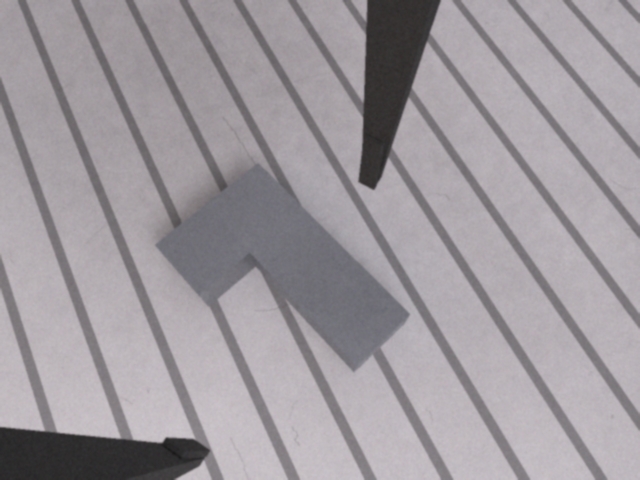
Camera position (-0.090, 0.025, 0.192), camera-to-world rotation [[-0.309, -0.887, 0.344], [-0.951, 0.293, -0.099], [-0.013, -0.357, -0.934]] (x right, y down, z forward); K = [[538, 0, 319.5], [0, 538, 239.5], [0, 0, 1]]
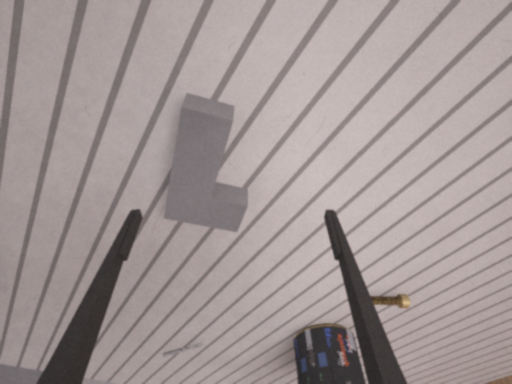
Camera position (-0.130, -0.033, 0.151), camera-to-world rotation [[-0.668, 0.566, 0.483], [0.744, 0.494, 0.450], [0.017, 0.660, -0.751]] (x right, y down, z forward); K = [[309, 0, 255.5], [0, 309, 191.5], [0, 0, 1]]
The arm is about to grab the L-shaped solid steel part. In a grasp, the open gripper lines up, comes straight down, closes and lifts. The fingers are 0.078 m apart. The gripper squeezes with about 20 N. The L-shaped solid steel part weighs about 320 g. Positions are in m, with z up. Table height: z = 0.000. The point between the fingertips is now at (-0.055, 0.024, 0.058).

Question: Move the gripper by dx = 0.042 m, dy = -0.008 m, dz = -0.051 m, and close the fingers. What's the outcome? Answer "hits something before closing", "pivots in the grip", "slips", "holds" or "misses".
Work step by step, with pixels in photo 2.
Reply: Open fingertips: (117, 183) and (247, 183)
Their height above the table: 0.007 m
Way in: clear.
The fingers overlap it by 0.009 m from their tips.
Width at the pads: 0.027 m
Once gripped, the pads press on it about 15° from head-on.
Weight: about 320 g
Center of mass: (203, 177), 0.008 m horizontally from the middle of where it's gripped
The pads can hold that.
Answer: holds
